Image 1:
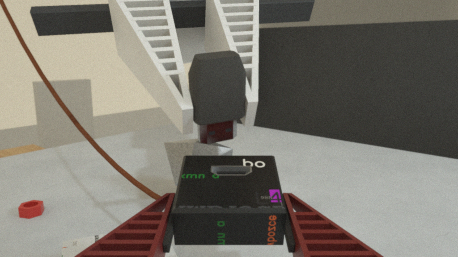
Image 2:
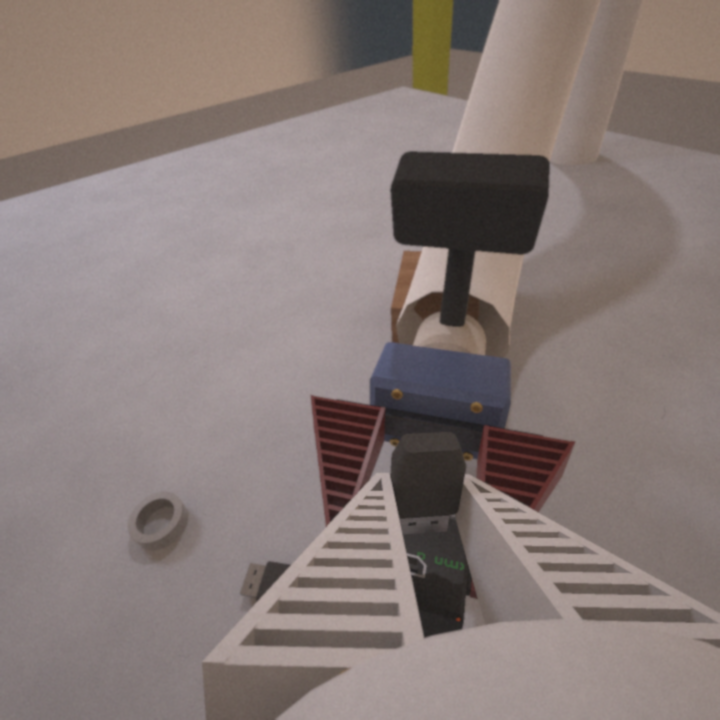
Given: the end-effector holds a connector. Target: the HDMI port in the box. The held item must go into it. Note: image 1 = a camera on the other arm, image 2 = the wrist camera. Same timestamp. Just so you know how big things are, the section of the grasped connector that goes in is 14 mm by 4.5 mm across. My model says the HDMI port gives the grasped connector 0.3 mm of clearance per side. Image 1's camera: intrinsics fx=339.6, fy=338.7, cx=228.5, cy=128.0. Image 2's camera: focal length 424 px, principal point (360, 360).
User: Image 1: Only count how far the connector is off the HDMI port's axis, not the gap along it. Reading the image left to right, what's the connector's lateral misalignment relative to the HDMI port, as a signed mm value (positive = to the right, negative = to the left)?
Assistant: -4.8 mm
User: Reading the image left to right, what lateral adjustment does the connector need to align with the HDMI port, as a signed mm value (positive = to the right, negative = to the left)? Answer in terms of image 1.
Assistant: +4.8 mm
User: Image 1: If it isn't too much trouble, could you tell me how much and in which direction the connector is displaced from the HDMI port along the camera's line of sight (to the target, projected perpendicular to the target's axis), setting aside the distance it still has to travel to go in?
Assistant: 1.6 mm toward the camera
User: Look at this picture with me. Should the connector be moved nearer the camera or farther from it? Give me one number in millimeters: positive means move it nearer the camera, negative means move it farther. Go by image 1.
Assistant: -1.6 mm
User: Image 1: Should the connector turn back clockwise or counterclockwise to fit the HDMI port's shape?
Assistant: clockwise
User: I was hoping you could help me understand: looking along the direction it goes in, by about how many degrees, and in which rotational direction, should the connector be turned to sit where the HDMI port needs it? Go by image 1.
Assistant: 21° clockwise
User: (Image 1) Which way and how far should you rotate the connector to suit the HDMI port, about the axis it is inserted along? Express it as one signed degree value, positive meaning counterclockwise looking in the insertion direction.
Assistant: -21°
